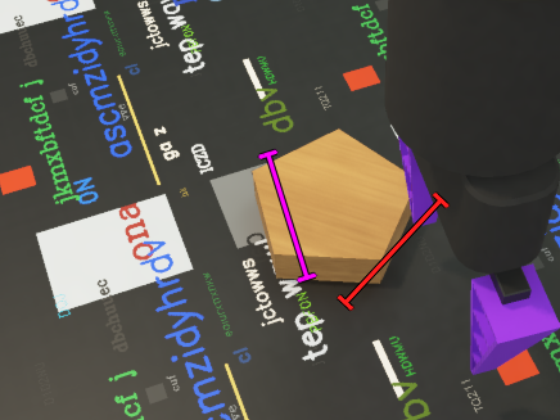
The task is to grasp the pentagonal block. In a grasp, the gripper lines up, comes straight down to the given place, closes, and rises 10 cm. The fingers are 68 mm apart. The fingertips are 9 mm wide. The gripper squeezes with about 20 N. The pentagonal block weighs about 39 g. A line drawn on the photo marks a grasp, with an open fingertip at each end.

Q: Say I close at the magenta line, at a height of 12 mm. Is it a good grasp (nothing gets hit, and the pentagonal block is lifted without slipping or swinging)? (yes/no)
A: yes
